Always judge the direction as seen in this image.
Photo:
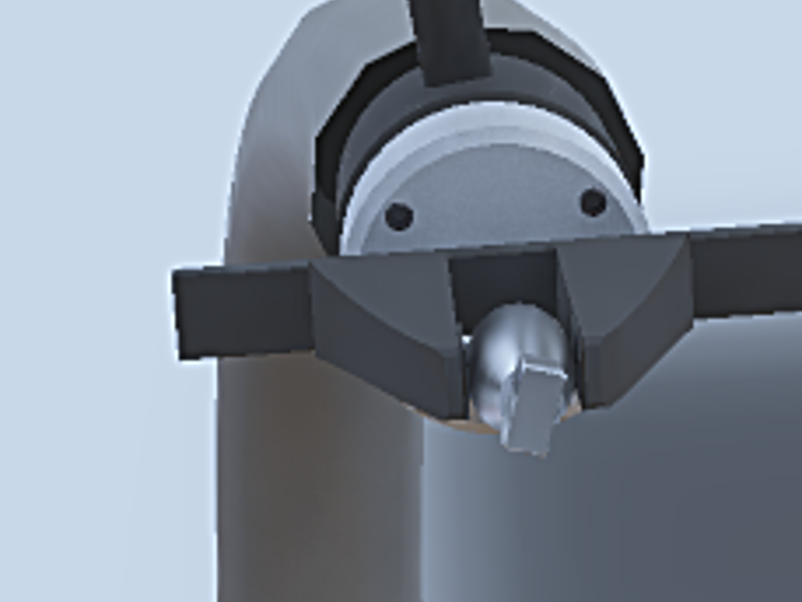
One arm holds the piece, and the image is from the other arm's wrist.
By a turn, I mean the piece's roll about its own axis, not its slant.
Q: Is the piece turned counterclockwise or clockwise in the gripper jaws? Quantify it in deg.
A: clockwise, 18 degrees

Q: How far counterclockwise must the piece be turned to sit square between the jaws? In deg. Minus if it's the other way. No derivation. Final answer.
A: 18
